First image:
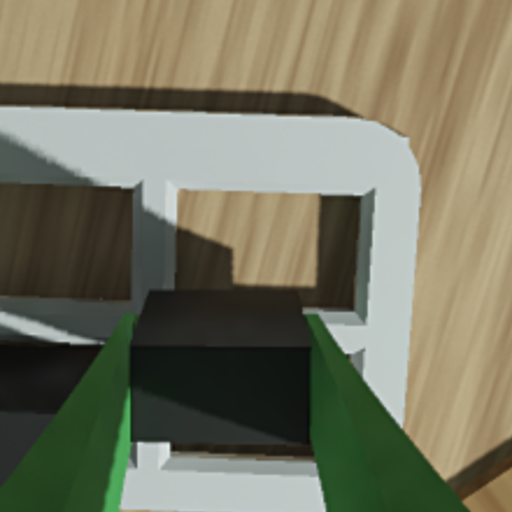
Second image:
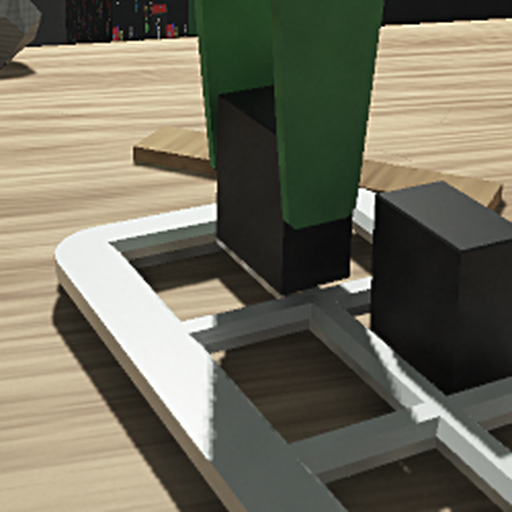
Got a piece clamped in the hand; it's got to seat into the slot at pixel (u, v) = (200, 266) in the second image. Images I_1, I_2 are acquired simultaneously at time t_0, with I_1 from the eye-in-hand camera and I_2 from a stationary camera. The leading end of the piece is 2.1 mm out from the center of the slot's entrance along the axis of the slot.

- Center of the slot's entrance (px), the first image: [267, 253]
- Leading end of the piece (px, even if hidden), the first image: [223, 330]
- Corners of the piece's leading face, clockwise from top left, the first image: [151, 291], [296, 292], [295, 368], [152, 367]

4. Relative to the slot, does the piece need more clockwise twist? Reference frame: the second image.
Yes.

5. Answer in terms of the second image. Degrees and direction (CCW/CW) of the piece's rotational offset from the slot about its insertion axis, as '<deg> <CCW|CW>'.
2 CCW
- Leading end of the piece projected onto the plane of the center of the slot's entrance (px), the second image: [280, 267]
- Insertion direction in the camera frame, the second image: [-0.02, 0.96, 0.26]
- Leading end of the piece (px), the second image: [280, 258]
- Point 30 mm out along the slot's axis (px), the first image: [278, 298]
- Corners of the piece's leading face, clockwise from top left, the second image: [218, 239], [279, 224], [346, 278], [281, 296]
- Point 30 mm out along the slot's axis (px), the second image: [200, 130]

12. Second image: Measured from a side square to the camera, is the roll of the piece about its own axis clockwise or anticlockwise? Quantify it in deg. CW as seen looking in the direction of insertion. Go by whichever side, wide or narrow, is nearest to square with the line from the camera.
31 degrees anticlockwise
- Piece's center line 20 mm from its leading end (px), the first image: [221, 367]

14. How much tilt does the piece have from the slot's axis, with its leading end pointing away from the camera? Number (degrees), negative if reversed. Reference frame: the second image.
1

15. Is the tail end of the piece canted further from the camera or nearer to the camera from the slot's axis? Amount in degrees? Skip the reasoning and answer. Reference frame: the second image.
1 degree nearer
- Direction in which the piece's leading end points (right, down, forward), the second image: [-0.03, 0.96, 0.29]
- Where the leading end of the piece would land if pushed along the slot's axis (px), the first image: [223, 326]
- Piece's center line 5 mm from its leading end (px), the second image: [281, 236]
